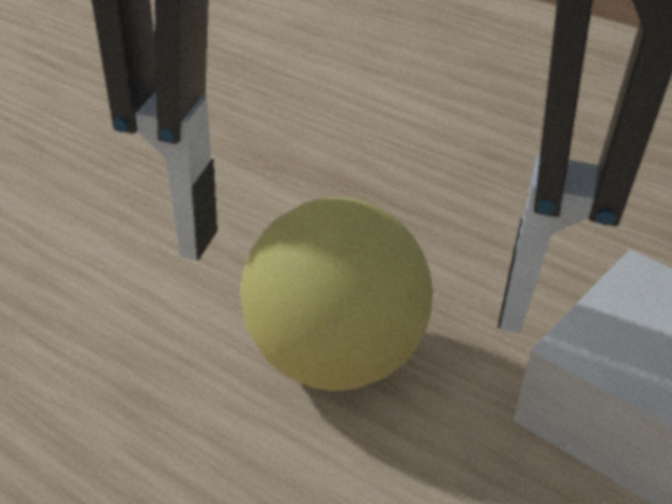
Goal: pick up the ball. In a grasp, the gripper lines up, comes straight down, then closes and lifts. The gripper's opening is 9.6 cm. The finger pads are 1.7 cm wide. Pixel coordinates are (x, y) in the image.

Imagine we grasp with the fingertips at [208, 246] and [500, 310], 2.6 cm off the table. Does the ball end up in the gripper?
Yes.
